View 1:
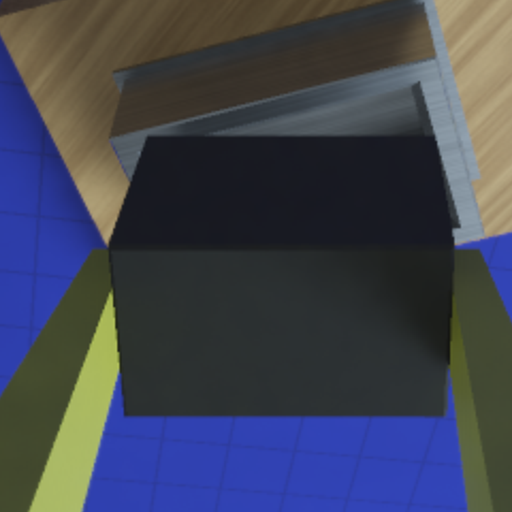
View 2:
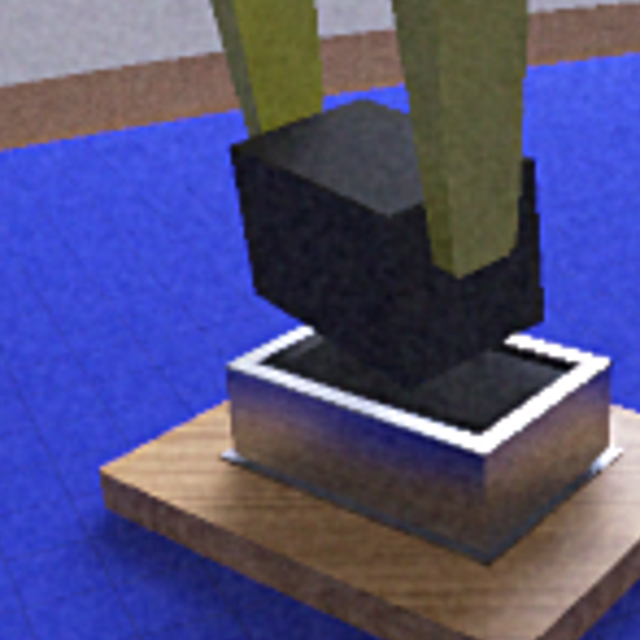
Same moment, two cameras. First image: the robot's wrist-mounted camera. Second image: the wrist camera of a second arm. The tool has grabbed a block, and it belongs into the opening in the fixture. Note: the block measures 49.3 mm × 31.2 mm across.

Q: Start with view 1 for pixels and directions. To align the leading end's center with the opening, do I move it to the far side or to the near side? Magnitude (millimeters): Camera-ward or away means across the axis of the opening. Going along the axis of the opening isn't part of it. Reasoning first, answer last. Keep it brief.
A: View 1: leading end at (293,211), opening at (304,190)
View 2: leading end at (393,309), opening at (417,363)
Let g be the gap along the axis, d the offset away from view 1's camera, and s the offset to the right in view 1
s ≈ -2.1 mm
In view 1 it looks 3.6 mm out along the axis: 0.63 g + 0.77 d + 0.01 s = 3.6
In view 2 it looks 10.1 mm out along the axis: 0.9 g + 0.25 d + 0.35 s = 10.1
Solving: g = 13.9 mm, d = -6.7 mm
Answer: 6.7 mm to the far side
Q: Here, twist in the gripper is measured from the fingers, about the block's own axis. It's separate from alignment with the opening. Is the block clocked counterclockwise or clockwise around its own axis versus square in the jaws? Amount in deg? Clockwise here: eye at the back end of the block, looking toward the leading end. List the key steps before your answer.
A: Across its leading end, its midline runs from (156,211) to (429,211)
Square in the fingers, that would run from (156,211) to (429,211)
So it's rolled about 0°
Answer: 0°
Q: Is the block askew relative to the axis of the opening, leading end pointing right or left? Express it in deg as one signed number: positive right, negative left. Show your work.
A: Leading end at (293,211)
30 mm back along its center line: (284,325)
If it were straight, that would be at (293,344)
The difference has a component of 8.6 px left
At about 6.69 px/mm, that's 8.6 / 6.69 = 1.3 mm
Its back end leans asin(1.3 / 30) = 2° that way, so its leading end points right
Answer: 2
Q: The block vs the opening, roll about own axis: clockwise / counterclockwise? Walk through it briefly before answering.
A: Across its leading end, its midline runs from (156,211) to (429,211)
Matched to the opening, that would run from (163,242) to (425,180)
So it's rolled about 15° clockwise
Answer: Clockwise
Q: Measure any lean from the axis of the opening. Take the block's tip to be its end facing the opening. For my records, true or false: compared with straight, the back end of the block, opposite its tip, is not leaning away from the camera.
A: True
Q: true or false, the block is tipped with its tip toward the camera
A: false
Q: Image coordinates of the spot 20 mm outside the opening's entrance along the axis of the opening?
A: (305,264)
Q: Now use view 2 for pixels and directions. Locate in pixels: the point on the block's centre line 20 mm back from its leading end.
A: (382,213)
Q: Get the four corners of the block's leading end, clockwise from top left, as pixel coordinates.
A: (259,296), (381,243), (540,323), (408,390)
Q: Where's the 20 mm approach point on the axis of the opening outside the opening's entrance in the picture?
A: (414,267)
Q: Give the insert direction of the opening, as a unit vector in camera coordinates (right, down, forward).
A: [0.04, 0.92, 0.40]
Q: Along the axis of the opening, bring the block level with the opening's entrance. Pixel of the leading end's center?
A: (396,376)
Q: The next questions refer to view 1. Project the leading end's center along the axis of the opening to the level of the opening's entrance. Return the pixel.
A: (293,163)
